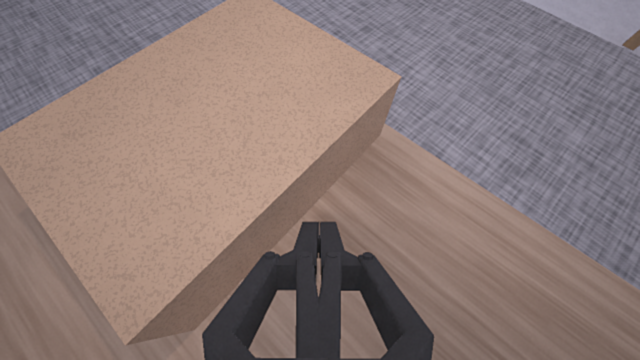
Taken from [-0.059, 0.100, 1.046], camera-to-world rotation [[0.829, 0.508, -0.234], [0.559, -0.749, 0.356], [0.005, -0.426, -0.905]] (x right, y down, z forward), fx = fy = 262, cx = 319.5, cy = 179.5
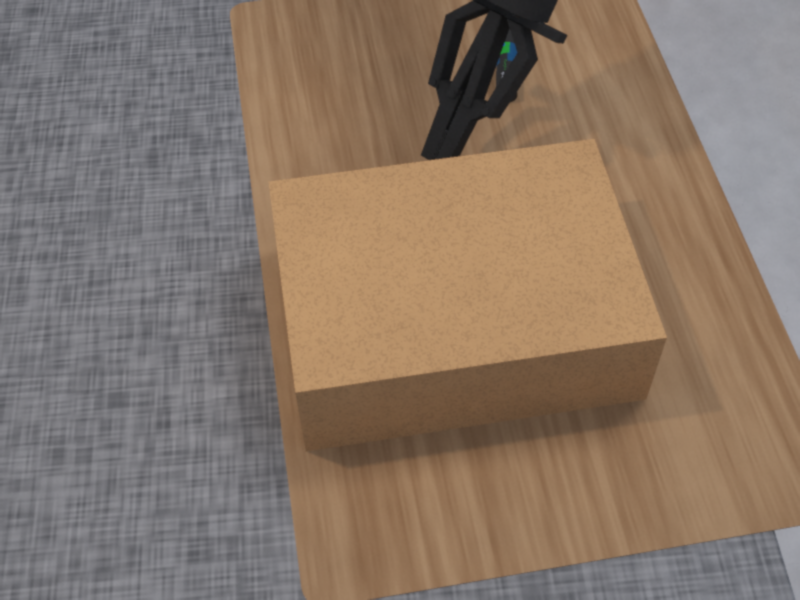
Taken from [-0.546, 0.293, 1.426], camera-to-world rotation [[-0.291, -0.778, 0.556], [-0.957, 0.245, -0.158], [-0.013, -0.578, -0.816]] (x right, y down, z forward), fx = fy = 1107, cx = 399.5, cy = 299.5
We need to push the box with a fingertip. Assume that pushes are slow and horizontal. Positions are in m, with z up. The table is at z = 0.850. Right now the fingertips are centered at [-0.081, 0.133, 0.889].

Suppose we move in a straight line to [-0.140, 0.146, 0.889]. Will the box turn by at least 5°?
No.

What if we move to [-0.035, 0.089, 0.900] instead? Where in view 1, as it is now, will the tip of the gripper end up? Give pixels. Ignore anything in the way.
[348, 356]

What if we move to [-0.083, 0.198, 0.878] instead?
[365, 160]

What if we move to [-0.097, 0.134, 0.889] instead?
[297, 215]

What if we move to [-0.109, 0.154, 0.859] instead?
[303, 198]

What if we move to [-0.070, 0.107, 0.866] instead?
[310, 283]

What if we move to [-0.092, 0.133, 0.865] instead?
[306, 230]
